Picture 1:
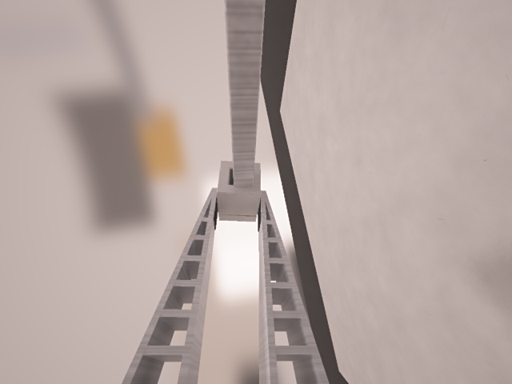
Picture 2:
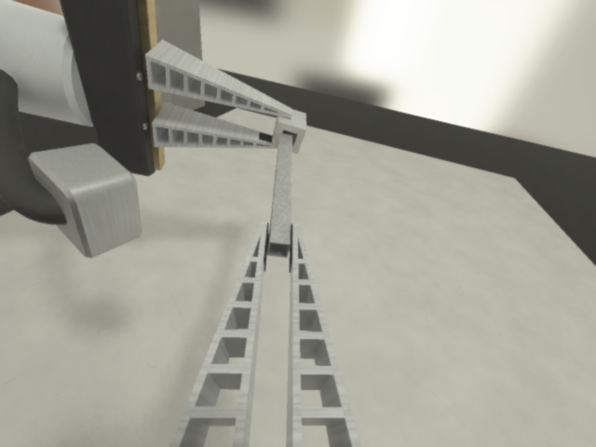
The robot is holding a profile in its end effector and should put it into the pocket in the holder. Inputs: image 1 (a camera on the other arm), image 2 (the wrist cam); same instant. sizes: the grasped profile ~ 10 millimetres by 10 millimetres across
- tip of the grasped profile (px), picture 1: [243, 179]
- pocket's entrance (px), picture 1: [239, 176]
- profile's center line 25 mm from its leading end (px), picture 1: [243, 142]
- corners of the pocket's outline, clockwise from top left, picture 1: [230, 168], [250, 169], [250, 185], [228, 184]
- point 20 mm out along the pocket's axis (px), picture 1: [241, 148]
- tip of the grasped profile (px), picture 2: [285, 140]
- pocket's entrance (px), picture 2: [288, 138]
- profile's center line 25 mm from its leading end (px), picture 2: [284, 156]
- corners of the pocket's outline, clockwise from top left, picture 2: [283, 130], [297, 134], [293, 146], [279, 143]
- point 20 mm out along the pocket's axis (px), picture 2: [287, 152]
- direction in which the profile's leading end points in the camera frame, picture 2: [-0.01, -0.69, 0.73]
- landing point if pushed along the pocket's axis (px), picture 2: [285, 140]
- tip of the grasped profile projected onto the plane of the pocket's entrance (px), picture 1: [243, 179]
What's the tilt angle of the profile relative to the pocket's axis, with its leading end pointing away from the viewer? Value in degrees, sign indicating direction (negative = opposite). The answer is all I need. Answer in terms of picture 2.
+3
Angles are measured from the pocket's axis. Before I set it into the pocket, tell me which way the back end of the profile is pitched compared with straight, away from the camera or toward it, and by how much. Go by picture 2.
Toward the camera by 3°
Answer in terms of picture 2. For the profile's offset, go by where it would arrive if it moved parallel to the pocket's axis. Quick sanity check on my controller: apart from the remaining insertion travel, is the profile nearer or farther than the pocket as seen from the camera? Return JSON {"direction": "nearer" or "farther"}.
{"direction": "farther"}
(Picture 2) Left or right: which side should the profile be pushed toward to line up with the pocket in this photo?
right
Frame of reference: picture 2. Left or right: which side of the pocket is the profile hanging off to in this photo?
left
